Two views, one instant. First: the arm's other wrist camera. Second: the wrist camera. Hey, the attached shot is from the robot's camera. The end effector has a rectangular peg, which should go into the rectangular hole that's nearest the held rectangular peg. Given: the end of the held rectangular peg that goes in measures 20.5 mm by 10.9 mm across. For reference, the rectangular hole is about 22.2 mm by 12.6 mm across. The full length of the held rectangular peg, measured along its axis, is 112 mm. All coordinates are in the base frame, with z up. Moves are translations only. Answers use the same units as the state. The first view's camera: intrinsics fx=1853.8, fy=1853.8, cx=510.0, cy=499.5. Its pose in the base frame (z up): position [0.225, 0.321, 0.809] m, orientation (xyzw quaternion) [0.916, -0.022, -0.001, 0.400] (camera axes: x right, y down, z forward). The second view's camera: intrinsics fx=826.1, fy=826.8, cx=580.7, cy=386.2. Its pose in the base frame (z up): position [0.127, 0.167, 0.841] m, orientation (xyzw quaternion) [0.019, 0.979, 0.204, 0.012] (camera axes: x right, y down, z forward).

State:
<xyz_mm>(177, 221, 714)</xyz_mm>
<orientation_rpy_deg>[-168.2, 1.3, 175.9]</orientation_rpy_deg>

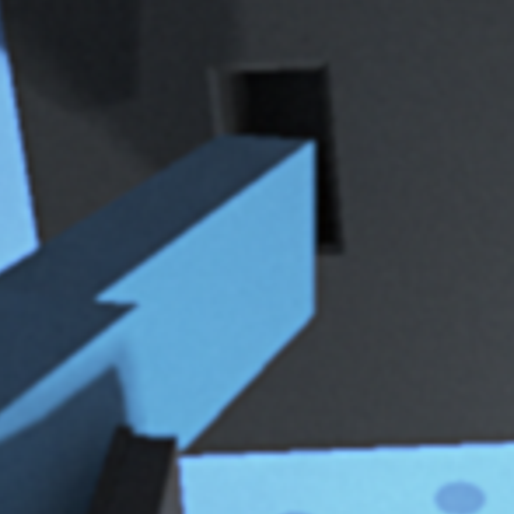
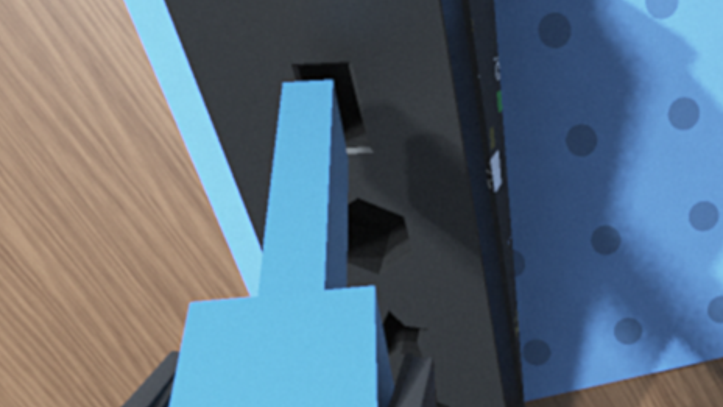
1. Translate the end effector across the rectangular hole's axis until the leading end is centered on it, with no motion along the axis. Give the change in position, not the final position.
(0, 4, -1)
